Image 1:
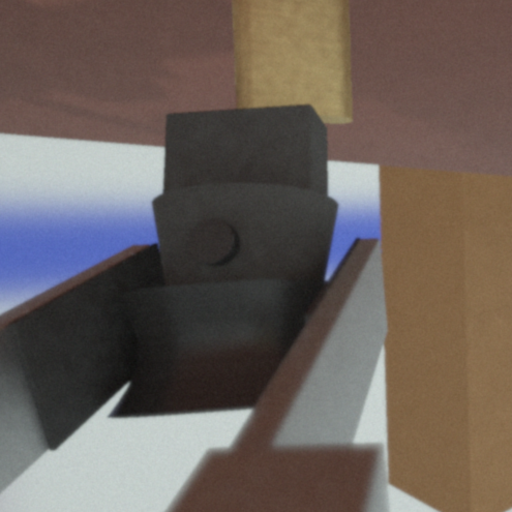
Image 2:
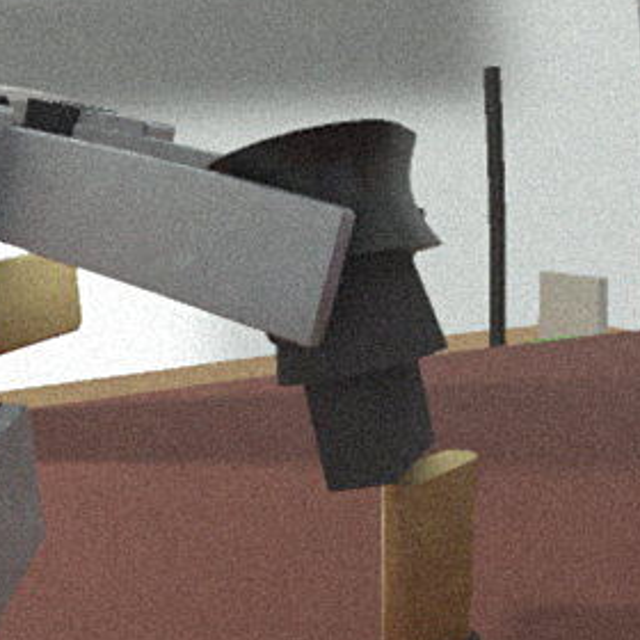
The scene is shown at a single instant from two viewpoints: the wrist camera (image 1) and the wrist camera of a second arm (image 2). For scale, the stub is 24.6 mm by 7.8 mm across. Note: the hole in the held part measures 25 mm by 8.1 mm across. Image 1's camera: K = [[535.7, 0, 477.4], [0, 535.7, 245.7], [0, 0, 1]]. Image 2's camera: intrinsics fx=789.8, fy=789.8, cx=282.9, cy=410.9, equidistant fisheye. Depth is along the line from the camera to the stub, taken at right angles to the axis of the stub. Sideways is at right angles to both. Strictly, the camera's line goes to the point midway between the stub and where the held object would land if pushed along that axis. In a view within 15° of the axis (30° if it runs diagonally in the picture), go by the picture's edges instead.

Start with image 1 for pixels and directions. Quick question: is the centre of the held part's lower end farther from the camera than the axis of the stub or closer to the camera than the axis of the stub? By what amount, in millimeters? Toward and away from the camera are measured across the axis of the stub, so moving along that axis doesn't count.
Closer, 3.8 mm
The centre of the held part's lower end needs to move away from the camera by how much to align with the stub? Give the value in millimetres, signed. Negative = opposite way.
3.8
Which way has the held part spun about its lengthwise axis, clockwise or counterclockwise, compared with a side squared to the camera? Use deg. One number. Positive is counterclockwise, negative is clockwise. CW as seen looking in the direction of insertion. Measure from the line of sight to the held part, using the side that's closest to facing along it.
23
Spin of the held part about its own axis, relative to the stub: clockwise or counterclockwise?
Counterclockwise
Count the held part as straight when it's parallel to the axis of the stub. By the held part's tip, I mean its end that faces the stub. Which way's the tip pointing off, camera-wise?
Away from the camera.
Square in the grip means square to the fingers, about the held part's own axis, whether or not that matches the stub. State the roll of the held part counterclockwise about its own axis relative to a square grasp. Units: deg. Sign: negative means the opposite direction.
0
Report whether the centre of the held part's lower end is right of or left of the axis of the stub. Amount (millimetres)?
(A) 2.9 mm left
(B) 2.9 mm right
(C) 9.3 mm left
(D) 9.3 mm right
C
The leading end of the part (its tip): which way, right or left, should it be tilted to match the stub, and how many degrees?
Left, 2°
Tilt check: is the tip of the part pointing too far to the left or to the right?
right
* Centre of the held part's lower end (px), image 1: [250, 121]
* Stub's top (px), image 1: [296, 117]
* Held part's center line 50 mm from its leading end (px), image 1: [247, 363]
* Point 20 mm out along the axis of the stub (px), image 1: [299, 207]
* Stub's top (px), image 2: [431, 466]
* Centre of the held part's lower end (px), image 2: [386, 465]
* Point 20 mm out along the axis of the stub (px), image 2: [432, 361]
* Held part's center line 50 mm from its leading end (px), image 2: [323, 193]
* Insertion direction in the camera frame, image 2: [0.04, 0.97, 0.25]
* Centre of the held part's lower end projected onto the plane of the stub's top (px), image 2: [386, 476]
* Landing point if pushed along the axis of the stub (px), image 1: [250, 111]
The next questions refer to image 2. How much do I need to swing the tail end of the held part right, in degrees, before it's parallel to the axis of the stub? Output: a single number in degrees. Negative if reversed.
12
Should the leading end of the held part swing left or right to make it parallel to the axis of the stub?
Left
